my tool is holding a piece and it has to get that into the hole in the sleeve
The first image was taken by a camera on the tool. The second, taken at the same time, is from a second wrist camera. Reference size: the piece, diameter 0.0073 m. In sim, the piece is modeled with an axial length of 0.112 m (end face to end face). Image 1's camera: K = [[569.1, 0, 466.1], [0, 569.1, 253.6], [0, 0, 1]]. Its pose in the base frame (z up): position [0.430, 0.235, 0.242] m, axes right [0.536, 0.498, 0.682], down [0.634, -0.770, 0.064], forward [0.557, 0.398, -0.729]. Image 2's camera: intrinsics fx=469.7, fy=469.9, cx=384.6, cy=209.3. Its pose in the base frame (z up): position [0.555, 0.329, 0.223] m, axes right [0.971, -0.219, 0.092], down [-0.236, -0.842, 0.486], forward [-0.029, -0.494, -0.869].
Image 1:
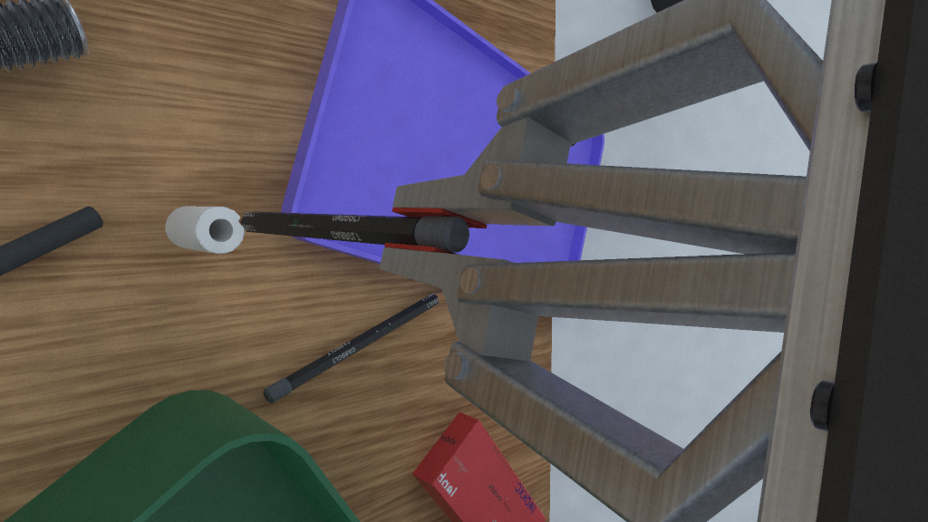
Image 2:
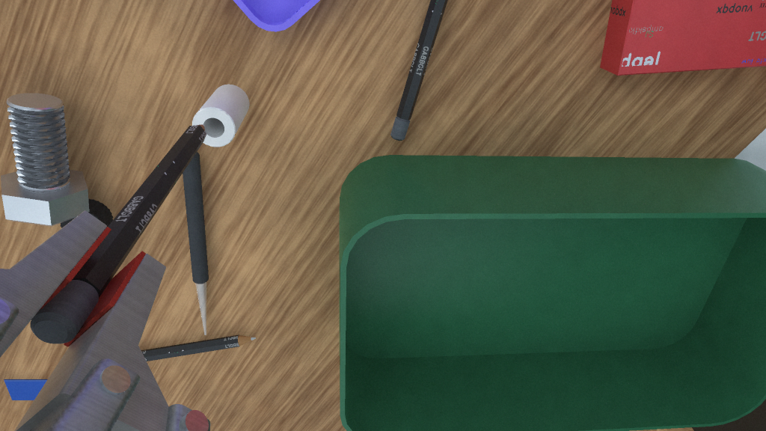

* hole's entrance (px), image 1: [221, 230]
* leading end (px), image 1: [239, 221]
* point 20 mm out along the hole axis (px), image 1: [243, 232]
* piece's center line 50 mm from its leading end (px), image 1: [310, 225]
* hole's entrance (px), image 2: [213, 127]
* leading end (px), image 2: [203, 125]
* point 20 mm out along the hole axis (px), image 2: [201, 146]
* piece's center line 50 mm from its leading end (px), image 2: [161, 181]
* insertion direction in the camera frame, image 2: [-0.09, -0.49, 0.87]
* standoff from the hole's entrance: 9.2 mm
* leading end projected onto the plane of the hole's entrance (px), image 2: [208, 117]
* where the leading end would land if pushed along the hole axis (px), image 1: [229, 220]
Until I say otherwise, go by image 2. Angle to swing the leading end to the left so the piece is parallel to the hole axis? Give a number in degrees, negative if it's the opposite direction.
-1
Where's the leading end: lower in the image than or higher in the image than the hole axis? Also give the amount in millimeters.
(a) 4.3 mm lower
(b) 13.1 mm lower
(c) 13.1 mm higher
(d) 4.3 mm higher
d
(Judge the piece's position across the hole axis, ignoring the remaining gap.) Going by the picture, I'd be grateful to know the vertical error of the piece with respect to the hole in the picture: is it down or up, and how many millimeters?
Up, 4.3 mm
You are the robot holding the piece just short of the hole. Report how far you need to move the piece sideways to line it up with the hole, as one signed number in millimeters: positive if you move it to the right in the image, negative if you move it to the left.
+1.2 mm
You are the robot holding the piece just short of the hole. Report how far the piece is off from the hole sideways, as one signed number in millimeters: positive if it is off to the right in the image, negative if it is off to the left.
-1.2 mm
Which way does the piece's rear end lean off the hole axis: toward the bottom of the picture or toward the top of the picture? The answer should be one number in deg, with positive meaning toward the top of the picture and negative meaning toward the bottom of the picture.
0
